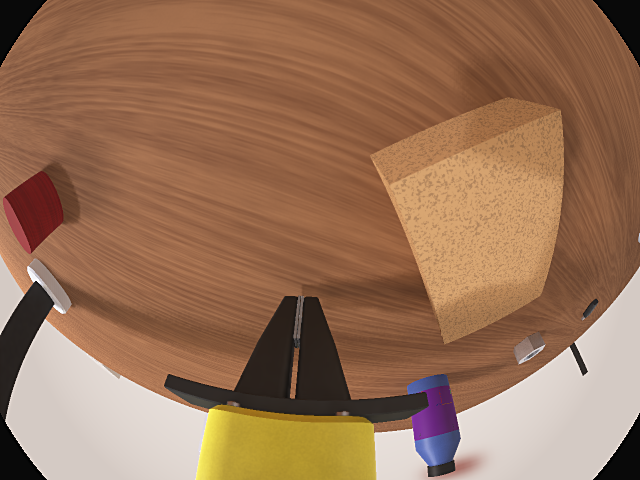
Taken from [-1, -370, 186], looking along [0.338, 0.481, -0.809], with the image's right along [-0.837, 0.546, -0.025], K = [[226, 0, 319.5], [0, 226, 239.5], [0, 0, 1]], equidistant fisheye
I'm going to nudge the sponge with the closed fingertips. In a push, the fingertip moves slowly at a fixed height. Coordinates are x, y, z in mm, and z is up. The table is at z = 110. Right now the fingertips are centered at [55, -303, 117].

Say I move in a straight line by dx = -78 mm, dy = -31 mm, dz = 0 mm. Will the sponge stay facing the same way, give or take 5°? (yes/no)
no

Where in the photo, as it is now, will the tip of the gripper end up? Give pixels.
[439, 163]

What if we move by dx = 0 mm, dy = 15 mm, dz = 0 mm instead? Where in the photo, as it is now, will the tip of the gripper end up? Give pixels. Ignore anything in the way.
[319, 316]

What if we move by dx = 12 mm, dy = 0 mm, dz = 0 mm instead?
[282, 308]

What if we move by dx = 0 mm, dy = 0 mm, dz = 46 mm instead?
[292, 395]
